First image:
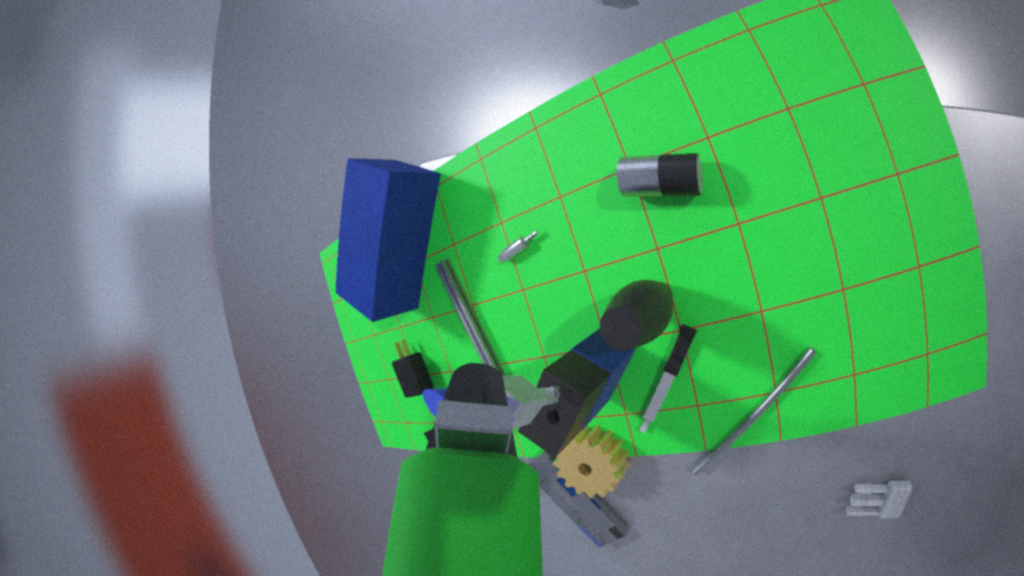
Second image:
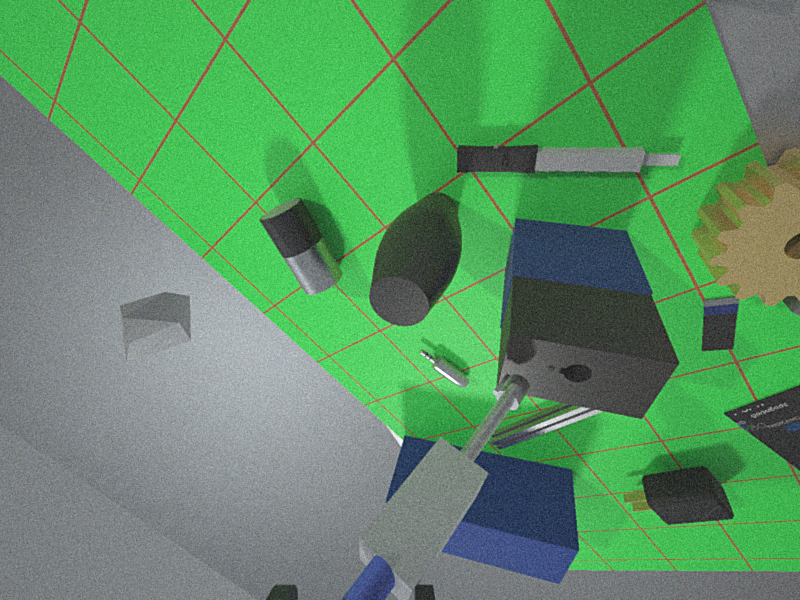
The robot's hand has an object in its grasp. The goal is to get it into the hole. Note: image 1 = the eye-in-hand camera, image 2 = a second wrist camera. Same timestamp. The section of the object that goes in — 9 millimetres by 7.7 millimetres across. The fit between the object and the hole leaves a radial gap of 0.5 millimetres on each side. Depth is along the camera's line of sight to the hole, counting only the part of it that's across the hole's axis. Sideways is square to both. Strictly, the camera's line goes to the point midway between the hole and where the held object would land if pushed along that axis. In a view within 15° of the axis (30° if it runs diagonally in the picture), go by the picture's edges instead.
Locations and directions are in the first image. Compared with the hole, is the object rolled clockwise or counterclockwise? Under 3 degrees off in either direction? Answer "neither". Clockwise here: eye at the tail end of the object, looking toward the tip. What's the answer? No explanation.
Clockwise

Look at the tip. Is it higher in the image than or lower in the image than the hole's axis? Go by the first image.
Higher

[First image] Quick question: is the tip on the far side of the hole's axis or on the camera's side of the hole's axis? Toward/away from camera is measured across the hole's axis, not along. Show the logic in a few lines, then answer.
The first image: tip at (552, 394), hole at (552, 417)
The second image: tip at (519, 383), hole at (577, 373)
Let g be the gap along the axis, d the offset away from the first image's camera, and s the offset downward in the first image
s ≈ -9.9 mm
In the first image it looks -8.4 mm out along the axis: 0.66 g + 0.75 d + 0.03 s = -8.4
In the second image it looks -18.3 mm across the axis (right is positive): 0.77 d + 0.64 s = -18.3
Solving: g = 5.4 mm, d = -15.5 mm
So: Camera's side

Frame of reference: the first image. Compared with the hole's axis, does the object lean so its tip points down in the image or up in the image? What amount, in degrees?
8 degrees down

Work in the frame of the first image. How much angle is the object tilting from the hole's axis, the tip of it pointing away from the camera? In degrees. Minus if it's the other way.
23

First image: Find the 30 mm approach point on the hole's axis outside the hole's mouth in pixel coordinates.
(523, 443)

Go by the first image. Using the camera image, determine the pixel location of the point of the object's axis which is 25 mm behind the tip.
(536, 397)

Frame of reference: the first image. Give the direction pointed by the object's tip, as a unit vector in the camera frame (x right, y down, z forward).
[0.41, 0.19, 0.89]

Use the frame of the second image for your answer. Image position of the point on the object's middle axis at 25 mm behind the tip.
(482, 434)

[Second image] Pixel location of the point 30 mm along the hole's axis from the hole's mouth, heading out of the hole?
(588, 455)

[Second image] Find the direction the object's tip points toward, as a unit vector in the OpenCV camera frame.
[0.63, -0.48, 0.61]

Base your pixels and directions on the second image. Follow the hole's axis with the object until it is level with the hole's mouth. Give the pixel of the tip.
(519, 371)

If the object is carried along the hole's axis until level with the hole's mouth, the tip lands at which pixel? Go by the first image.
(557, 390)

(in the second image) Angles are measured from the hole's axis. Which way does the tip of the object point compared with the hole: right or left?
Right

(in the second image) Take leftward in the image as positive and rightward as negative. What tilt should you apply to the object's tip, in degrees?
23°

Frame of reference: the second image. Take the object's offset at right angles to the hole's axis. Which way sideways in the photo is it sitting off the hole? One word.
left
